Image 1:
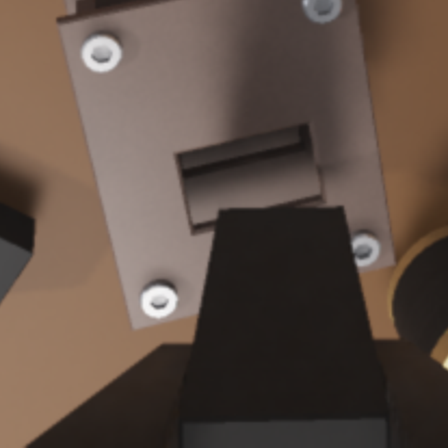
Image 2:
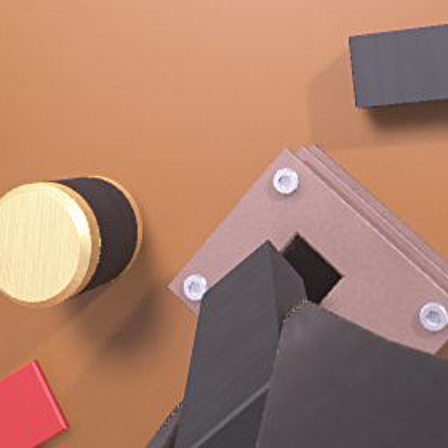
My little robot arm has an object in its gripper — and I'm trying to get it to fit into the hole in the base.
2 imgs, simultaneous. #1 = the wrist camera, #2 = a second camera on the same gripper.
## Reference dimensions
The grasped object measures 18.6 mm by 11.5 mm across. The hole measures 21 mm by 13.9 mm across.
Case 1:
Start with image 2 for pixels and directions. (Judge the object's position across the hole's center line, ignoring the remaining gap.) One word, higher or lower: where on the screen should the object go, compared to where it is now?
lower
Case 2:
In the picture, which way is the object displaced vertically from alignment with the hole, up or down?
Up
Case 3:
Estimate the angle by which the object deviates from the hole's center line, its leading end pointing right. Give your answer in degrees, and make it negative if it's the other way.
-17
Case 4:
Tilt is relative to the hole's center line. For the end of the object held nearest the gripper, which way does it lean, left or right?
right
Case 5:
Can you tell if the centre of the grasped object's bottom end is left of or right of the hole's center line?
Left
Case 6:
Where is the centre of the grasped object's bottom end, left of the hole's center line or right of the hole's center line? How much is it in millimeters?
Left, 5.9 mm
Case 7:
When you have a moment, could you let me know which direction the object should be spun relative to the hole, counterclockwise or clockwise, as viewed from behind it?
Counterclockwise
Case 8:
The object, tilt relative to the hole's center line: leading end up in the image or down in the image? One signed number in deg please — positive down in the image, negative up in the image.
-6
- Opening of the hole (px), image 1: (252, 178)
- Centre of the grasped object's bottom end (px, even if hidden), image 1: (281, 244)
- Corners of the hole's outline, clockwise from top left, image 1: (177, 155), (310, 124), (323, 201), (194, 232)
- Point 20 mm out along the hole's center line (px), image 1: (272, 249)
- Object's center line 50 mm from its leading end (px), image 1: (284, 393)
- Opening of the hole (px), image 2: (290, 289)
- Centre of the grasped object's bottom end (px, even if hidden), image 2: (252, 286)
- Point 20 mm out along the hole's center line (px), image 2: (266, 310)
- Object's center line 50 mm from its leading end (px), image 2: (254, 390)
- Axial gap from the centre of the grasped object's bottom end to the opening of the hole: 10.3 mm
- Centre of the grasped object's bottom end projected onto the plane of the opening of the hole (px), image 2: (265, 277)
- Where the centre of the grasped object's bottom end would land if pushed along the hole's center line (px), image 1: (271, 209)
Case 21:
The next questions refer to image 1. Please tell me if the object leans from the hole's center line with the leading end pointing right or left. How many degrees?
Right, 5 deg
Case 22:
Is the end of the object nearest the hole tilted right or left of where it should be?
right
